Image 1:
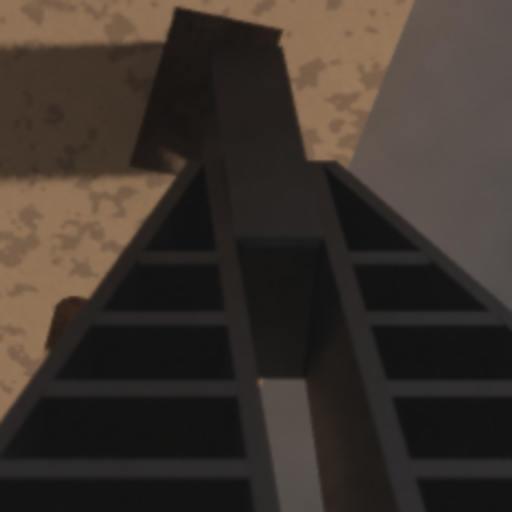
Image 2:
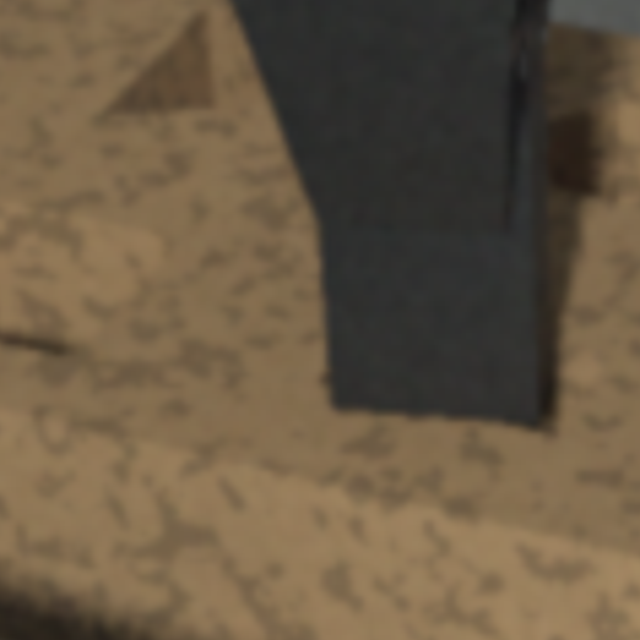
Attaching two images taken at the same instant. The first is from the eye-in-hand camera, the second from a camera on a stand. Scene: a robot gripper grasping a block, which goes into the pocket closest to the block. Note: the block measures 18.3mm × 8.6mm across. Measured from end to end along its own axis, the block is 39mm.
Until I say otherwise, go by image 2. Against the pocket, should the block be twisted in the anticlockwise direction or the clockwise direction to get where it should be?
clockwise
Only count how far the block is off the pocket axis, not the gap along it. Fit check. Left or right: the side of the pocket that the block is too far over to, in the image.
Left
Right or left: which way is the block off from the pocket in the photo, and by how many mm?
Left, 1.9 mm
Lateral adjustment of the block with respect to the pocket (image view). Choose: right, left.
Right
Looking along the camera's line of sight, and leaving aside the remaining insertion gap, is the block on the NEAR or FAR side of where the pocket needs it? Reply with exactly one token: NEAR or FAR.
NEAR
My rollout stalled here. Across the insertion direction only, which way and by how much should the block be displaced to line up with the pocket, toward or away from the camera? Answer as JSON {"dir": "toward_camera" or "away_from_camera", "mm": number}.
{"dir": "away_from_camera", "mm": 4.2}
